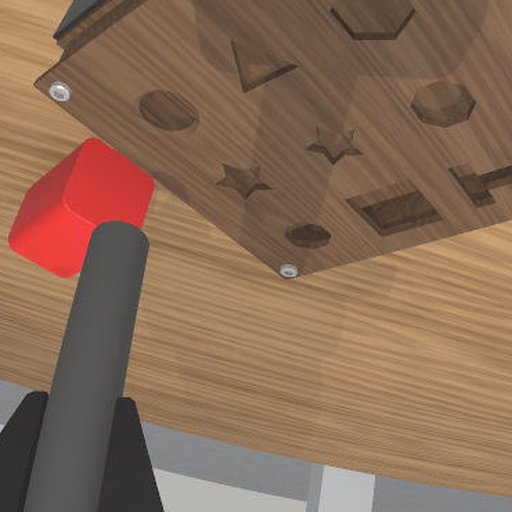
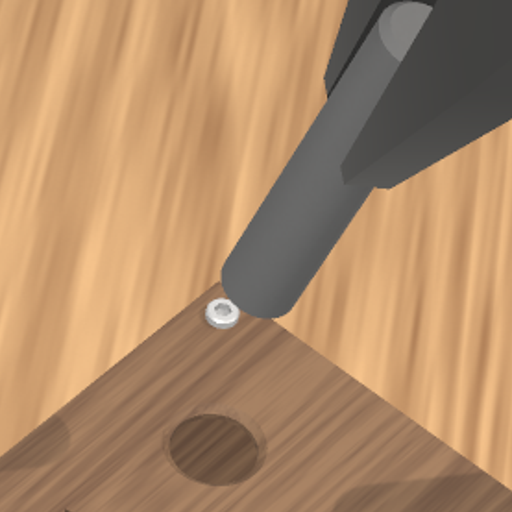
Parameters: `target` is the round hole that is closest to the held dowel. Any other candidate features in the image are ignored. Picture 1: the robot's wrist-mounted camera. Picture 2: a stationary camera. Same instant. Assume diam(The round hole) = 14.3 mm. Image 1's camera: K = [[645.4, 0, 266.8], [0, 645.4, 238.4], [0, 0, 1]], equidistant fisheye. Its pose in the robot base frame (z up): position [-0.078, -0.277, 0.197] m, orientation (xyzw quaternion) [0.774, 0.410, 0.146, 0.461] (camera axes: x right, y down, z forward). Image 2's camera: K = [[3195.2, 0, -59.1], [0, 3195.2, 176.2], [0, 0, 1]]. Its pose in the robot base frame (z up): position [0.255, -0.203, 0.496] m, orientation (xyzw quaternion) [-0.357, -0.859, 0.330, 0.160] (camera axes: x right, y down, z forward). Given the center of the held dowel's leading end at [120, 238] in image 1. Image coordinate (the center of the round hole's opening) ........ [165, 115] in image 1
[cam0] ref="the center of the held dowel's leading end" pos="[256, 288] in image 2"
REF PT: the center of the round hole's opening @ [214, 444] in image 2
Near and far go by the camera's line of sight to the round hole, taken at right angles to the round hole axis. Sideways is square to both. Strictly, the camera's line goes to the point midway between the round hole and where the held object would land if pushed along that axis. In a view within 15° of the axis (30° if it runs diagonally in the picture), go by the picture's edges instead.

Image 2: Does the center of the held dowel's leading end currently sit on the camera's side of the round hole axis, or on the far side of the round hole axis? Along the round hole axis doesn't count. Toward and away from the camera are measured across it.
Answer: far side
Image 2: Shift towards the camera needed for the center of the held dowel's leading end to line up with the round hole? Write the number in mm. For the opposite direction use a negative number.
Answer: 1
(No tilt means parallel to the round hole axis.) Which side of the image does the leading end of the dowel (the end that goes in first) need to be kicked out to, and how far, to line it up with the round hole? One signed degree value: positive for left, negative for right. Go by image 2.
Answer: -15°
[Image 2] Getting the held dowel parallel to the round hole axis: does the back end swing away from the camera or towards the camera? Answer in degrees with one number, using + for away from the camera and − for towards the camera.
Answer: 4
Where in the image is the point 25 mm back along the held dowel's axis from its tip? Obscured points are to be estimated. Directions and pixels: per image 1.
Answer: [99, 334]
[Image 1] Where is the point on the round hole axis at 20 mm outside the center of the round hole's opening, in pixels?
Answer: [144, 178]
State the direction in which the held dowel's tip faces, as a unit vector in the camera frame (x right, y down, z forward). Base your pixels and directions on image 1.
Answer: [0.01, -0.70, 0.71]
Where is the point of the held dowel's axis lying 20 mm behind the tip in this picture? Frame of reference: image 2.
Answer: [304, 215]
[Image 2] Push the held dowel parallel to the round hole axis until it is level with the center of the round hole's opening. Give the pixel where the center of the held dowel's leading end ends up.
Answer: [229, 443]
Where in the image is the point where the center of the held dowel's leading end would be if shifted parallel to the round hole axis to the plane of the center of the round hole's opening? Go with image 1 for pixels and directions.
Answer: [164, 107]
